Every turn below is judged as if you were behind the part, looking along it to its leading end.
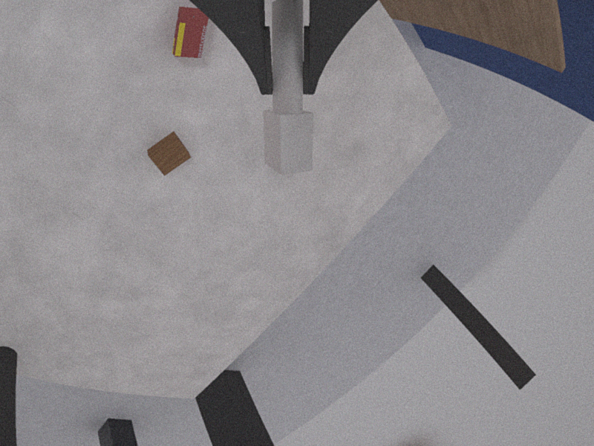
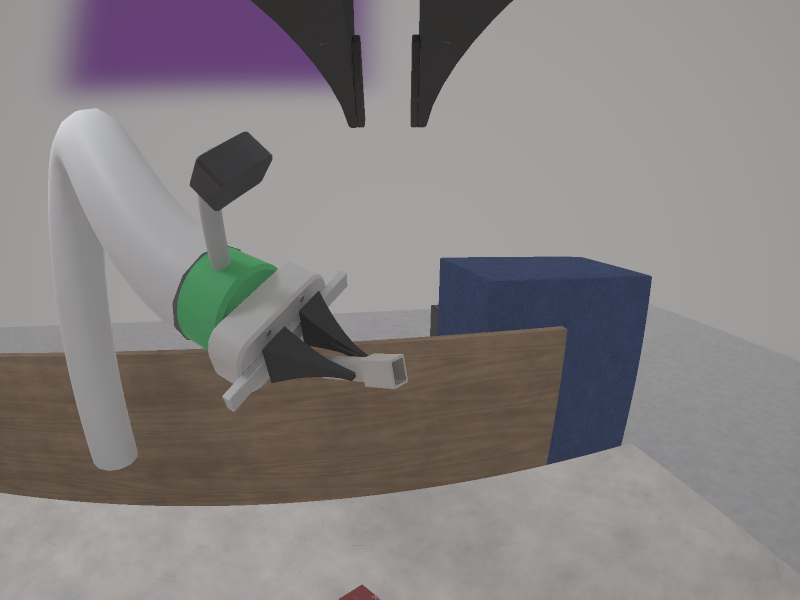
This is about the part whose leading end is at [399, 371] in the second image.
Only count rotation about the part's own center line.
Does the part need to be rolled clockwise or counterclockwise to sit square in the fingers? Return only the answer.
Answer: clockwise
